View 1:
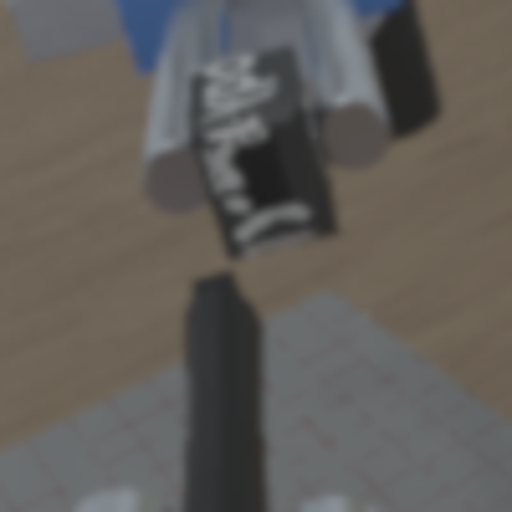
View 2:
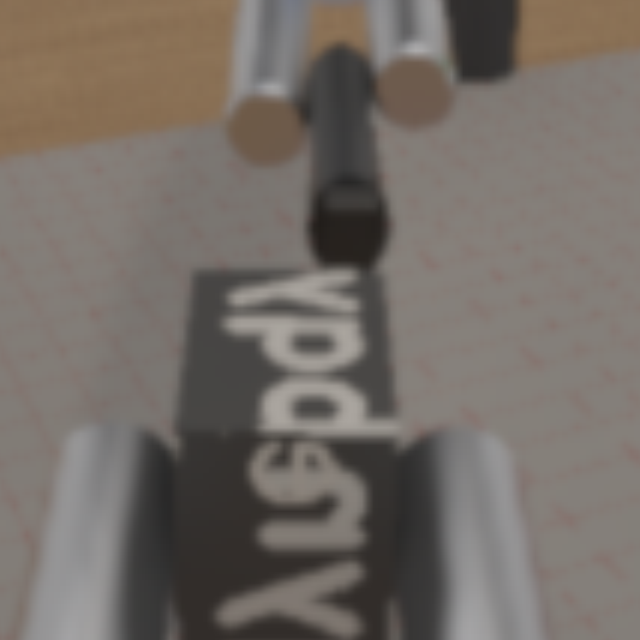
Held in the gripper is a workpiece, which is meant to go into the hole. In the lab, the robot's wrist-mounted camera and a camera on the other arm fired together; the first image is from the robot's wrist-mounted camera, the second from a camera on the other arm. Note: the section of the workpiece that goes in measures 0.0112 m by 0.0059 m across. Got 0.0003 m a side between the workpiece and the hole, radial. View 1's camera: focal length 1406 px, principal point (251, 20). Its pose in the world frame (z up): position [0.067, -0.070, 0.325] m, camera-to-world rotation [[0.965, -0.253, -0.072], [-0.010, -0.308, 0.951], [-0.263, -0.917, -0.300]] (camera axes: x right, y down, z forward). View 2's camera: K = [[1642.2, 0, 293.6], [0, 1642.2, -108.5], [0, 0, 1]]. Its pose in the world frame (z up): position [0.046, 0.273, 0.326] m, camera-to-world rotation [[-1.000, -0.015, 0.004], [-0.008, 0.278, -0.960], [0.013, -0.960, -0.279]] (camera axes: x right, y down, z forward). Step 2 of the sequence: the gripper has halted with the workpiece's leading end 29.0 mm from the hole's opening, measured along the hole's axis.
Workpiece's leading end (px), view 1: (223, 306)
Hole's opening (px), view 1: (263, 176)
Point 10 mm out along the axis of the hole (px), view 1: (264, 203)
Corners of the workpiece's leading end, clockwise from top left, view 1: (192, 279), (232, 268), (254, 333), (215, 343)
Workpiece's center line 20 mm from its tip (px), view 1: (225, 395)
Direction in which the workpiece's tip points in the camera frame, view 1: [-0.03, -0.36, 0.93]
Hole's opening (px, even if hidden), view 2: (285, 349)
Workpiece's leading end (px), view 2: (349, 249)
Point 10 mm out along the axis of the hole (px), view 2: (286, 296)
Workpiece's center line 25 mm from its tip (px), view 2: (344, 166)
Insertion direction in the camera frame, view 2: [-0.01, 0.29, -0.96]
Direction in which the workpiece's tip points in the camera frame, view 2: [-0.01, 0.22, -0.97]
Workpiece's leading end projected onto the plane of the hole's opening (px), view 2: (357, 393)
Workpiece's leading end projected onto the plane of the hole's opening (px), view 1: (225, 215)

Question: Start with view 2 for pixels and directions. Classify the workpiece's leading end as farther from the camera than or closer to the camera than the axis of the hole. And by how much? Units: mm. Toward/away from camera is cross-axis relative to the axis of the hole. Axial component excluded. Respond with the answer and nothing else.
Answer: 5 mm farther

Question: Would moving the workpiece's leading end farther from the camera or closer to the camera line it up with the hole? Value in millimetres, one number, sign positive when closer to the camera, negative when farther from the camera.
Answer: 5

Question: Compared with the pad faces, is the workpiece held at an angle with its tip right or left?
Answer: Right

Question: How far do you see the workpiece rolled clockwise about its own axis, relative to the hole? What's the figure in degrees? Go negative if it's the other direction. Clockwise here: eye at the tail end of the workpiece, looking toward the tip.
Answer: -0.6

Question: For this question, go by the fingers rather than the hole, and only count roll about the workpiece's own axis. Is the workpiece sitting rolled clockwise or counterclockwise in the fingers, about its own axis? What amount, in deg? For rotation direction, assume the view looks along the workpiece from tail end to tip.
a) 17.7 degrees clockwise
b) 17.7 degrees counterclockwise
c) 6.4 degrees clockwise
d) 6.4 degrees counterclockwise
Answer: b

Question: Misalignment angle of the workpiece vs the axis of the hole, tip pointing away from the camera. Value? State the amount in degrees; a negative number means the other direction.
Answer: -3.9

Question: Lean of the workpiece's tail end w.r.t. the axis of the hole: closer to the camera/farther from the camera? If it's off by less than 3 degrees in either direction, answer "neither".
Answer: Farther
